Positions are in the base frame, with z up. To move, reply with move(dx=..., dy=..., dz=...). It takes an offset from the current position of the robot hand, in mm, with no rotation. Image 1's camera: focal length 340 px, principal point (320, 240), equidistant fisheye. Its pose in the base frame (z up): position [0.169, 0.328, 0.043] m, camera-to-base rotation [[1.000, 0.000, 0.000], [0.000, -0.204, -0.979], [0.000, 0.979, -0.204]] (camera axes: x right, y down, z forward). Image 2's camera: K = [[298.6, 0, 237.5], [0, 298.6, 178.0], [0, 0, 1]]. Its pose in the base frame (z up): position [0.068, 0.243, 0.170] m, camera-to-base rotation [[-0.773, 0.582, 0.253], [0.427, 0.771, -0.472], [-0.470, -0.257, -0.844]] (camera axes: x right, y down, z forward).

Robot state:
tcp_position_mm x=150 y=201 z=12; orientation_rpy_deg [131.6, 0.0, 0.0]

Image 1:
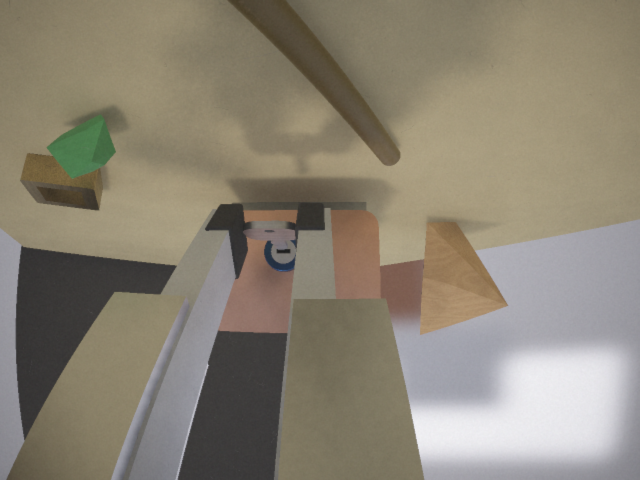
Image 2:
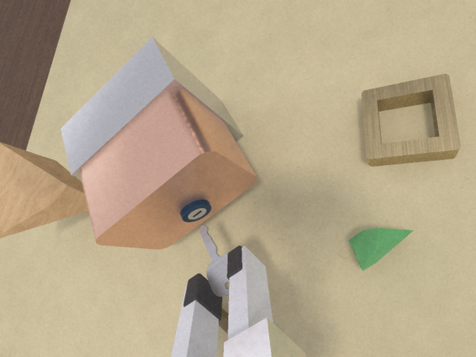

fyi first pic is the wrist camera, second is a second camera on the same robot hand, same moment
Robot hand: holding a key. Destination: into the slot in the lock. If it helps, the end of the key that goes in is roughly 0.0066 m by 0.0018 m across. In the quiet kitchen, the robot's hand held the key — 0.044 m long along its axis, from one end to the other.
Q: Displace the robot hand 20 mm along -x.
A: move(dx=-20, dy=0, dz=0)
